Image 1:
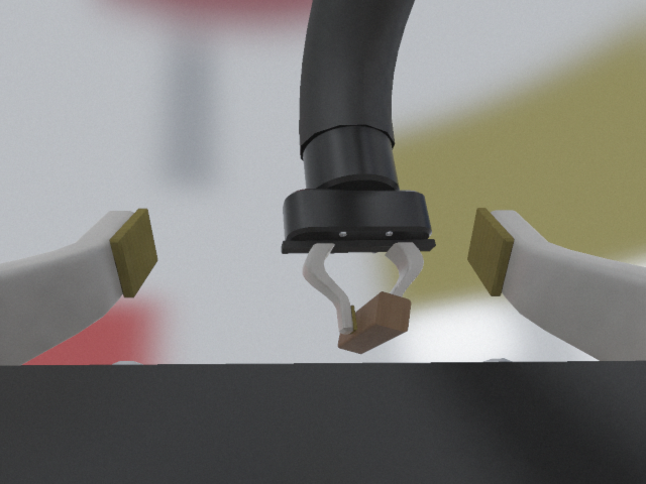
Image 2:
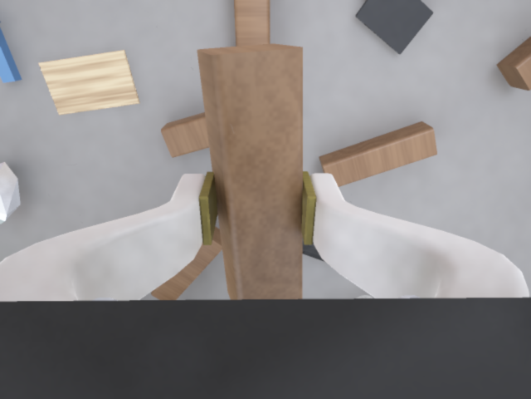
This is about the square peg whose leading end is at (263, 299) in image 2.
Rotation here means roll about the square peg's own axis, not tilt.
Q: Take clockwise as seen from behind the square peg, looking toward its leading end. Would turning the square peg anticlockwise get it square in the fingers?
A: No
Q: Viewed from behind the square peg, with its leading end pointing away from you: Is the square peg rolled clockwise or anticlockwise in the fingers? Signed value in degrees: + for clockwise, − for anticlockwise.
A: -17.7
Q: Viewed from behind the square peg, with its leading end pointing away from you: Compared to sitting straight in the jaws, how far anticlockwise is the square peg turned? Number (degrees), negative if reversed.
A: +17.7
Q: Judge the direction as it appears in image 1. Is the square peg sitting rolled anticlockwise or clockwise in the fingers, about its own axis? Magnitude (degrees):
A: 17.7 degrees clockwise
